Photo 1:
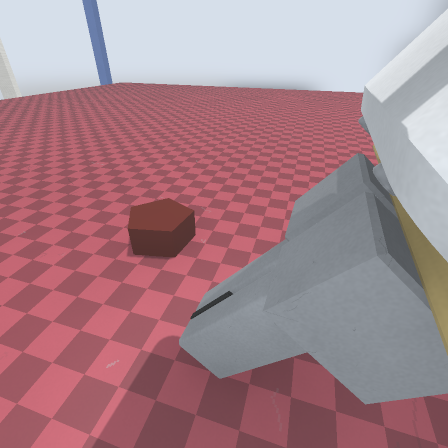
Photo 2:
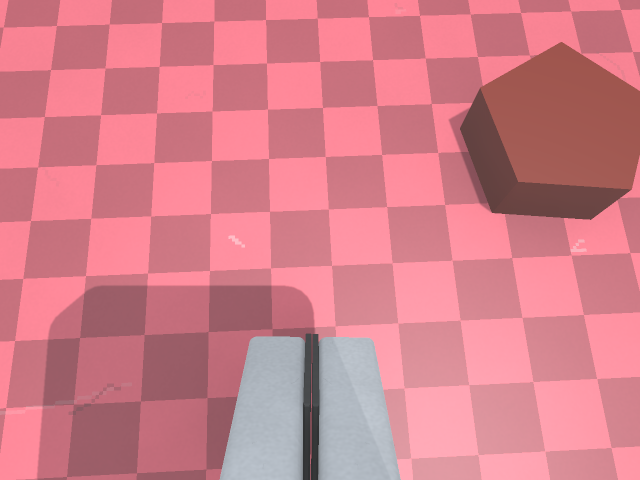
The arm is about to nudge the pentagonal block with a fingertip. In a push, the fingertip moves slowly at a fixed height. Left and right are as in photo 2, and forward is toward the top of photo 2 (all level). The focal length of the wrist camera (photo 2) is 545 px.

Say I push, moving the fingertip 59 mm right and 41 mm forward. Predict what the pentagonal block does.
It slides, and turns counterclockwise by about 10° (seen from above).

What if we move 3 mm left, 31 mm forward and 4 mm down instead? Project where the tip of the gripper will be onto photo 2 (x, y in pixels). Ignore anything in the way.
[300, 239]

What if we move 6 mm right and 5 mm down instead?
[339, 378]
